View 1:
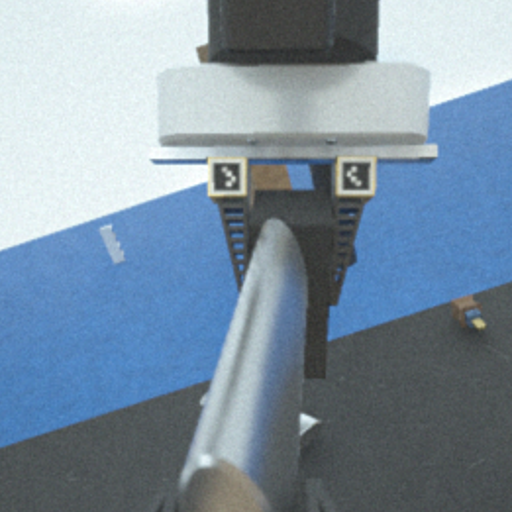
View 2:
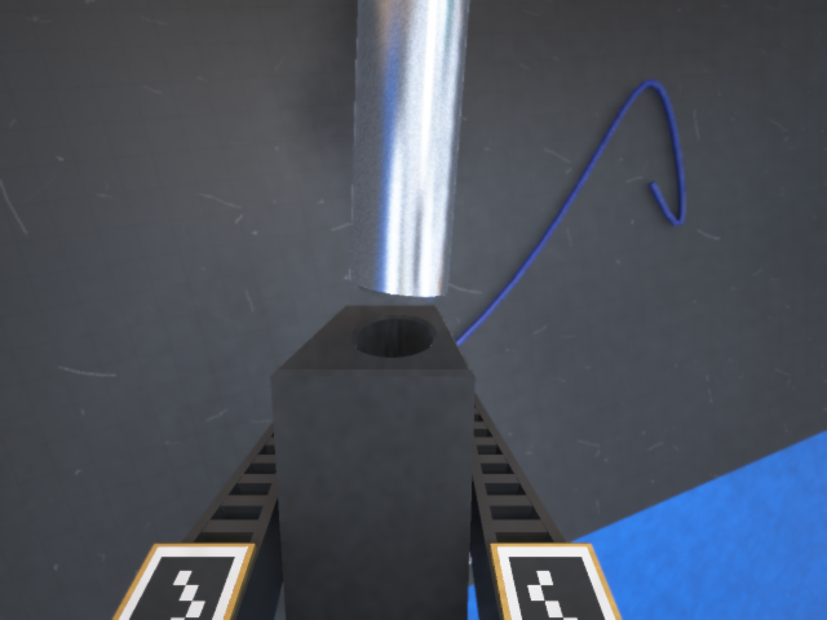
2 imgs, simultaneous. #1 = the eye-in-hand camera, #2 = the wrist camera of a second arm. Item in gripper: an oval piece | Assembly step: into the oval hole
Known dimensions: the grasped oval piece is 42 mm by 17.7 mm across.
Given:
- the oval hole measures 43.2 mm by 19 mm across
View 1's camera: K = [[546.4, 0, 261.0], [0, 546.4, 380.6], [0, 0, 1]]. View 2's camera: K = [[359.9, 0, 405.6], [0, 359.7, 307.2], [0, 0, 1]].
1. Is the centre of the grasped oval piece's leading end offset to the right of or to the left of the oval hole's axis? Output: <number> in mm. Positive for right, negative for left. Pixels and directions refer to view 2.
0
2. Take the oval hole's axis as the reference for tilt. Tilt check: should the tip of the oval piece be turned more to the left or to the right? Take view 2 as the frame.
right
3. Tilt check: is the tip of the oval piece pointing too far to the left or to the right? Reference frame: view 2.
left
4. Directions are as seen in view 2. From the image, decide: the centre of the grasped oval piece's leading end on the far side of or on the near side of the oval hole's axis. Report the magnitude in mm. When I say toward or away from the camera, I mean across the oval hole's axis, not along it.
15 mm to the near side
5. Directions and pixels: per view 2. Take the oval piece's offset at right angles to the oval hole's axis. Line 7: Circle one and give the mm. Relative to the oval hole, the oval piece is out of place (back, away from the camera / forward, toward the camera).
Forward, toward the camera, 15 mm
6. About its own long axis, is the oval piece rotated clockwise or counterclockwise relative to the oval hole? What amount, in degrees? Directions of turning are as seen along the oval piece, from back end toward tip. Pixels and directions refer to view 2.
13° counterclockwise
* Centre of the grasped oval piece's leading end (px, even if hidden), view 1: (283, 270)
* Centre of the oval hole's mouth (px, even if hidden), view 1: (283, 294)
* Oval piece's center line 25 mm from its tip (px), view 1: (279, 294)
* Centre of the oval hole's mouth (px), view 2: (394, 331)
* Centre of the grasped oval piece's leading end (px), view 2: (393, 288)
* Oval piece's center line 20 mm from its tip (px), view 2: (398, 186)
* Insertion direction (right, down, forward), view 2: [0.00, 0.99, 0.16]
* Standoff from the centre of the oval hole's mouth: 13 mm
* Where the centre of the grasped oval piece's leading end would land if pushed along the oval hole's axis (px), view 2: (394, 347)
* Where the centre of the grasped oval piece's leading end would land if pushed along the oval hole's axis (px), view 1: (283, 259)
